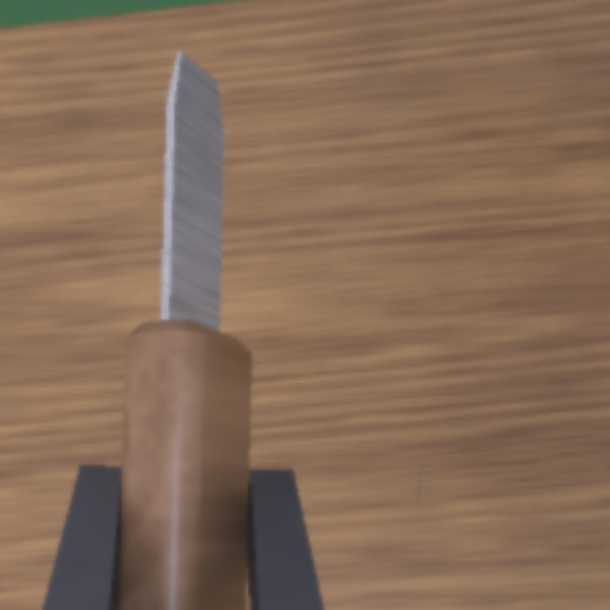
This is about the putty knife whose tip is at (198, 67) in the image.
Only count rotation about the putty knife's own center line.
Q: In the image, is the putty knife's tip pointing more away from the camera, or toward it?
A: away
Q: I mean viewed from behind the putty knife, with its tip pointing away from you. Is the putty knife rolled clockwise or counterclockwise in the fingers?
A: counterclockwise
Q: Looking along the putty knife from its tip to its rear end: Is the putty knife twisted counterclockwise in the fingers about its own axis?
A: no
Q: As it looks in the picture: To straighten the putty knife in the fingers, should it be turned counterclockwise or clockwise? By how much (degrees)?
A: 30° clockwise
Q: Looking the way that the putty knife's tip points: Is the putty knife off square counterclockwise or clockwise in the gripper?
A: counterclockwise
